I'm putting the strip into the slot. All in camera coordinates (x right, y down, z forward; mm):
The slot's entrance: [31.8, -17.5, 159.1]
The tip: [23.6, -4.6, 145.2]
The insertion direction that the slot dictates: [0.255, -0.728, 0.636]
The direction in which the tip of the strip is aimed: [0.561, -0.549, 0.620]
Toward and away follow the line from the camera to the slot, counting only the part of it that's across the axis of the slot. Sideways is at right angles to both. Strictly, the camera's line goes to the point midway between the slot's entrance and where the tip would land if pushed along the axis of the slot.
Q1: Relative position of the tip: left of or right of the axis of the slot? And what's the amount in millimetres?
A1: 3.1 mm left

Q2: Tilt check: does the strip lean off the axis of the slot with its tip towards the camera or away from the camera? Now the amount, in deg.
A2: 6° away

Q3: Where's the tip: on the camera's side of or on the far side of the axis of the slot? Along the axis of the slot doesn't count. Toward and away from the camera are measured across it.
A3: camera's side

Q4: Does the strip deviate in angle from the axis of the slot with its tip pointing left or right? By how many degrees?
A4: 19° right
